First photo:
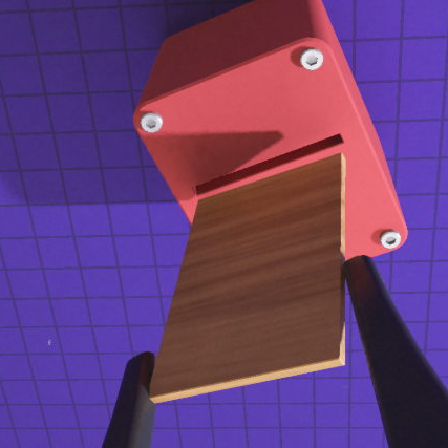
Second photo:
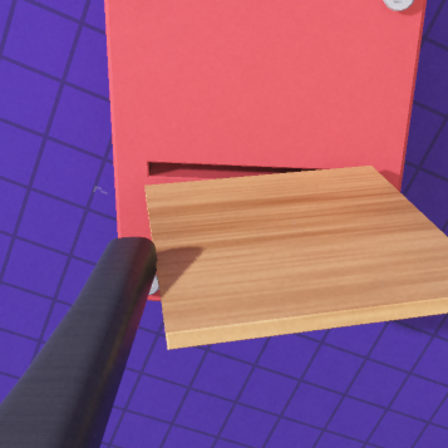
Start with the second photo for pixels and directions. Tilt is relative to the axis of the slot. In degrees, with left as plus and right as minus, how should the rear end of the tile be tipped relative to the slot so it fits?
+9°
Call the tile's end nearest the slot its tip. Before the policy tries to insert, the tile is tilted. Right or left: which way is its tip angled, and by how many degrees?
Left, 9 degrees
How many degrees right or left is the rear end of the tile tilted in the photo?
9° right.
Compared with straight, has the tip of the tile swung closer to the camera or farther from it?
farther
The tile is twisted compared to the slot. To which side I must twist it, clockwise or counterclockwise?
Clockwise
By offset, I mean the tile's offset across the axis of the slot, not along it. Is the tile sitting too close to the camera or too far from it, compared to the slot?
Too close
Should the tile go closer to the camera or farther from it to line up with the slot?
Farther
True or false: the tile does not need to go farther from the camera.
False
